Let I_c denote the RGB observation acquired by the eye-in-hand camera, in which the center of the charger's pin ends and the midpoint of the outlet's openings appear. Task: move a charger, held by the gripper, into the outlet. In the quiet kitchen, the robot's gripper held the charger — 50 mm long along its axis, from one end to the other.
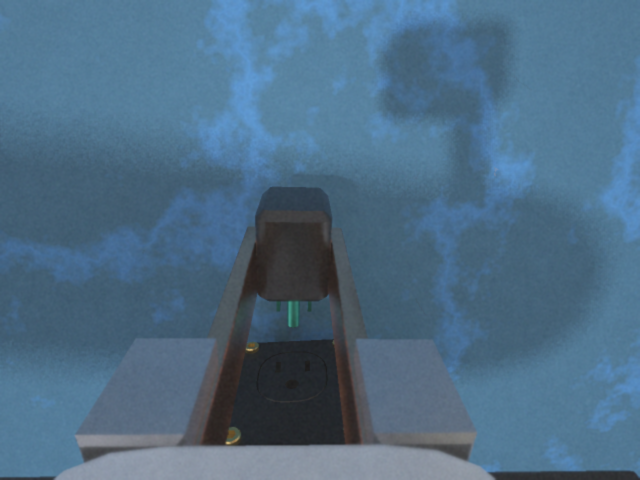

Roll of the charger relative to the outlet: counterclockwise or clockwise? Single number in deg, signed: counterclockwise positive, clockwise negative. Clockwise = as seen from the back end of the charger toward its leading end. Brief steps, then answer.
Across its leading end, its midline runs from [276, 315] to [311, 315]
Matched to the outlet, that would run from [276, 315] to [311, 315]
So it's rolled about 0°
=> 0

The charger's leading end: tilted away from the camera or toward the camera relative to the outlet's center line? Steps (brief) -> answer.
If it were straight, the charger would be seen about 60° from end-on
It's seen about 53° from end-on
Its back end leans 60 - 53 = 7° toward the camera, so its leading end points away from the camera
=> away

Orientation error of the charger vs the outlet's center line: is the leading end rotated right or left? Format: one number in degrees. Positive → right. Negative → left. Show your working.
Leading end at [293, 315]
30 mm back along its center line: [294, 248]
If it were straight, that would be at [289, 244]
The difference has a component of 4.2 px right
At about 2.68 px/mm, that's 4.2 / 2.68 = 1.6 mm
Its back end leans asin(1.6 / 30) = 3° that way, so its leading end points left
=> -3

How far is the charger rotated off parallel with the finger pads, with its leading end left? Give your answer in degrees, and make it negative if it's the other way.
0

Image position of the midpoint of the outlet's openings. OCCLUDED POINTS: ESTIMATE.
[292, 374]

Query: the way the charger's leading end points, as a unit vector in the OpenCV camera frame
[-0.03, 0.92, 0.39]

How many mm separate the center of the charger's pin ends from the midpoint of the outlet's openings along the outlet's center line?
27.2 mm

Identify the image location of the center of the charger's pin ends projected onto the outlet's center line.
[288, 316]

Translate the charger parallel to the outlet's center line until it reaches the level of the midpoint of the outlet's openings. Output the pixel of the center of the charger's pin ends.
[297, 372]
